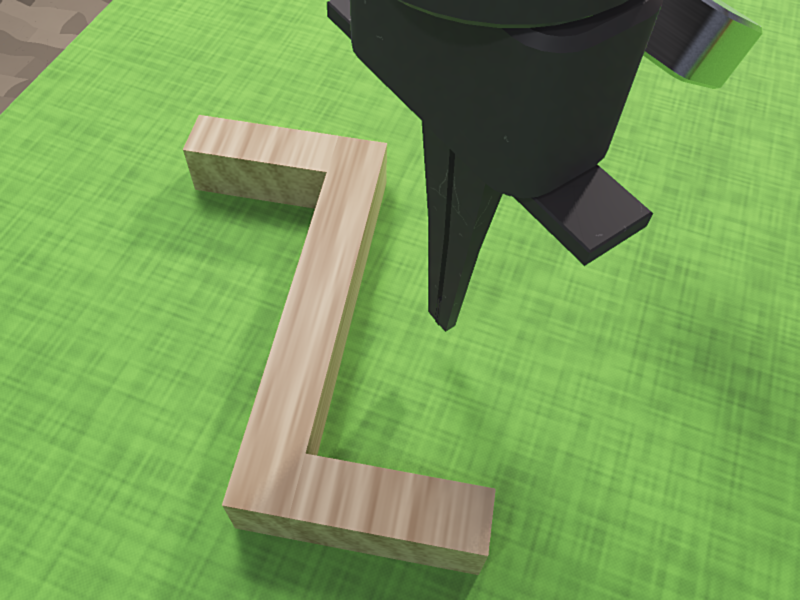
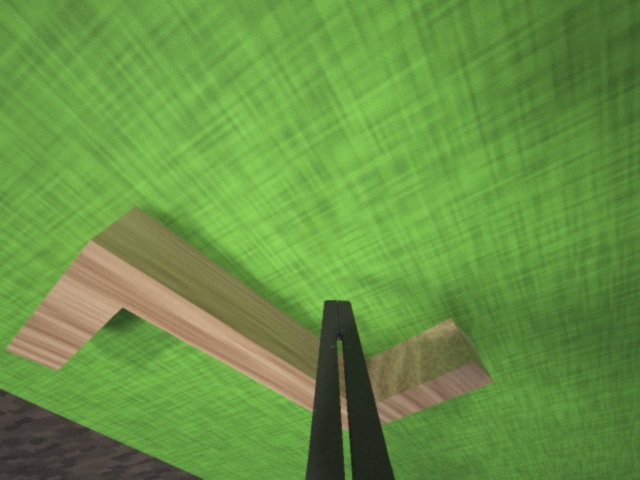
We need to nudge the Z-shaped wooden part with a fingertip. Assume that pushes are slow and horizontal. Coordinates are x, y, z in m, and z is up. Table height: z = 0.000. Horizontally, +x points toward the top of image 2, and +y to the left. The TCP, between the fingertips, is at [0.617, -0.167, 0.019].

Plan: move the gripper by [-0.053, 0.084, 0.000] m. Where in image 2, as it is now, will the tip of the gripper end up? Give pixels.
[175, 374]

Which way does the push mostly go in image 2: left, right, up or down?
left

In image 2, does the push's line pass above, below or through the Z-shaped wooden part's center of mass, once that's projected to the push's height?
Above it

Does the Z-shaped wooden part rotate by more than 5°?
Yes.
